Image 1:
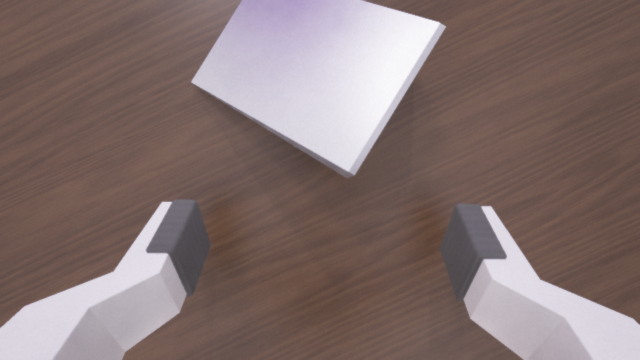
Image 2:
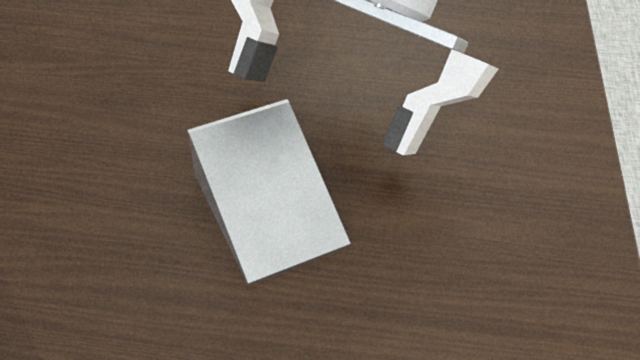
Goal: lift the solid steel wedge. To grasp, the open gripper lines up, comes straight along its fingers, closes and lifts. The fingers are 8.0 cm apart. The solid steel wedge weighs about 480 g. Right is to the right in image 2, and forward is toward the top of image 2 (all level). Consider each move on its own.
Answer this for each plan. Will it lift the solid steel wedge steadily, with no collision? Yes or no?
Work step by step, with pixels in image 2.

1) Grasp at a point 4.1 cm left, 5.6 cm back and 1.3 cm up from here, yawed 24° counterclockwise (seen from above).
Open fingertips: (136, 164) and (315, 189)
Their height above the table: 3.0 cm
Way in: clear.
The fingers overlap it by 0.5 cm from their tips.
They meet a corner or a slope.
That's too steep for friction to hold.
Answer: No

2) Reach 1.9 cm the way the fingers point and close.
Open fingertips: (242, 114) and (373, 179)
Their height above the table: 0.1 cm
Way in: a finger hits the table at (387, 168).
Answer: No
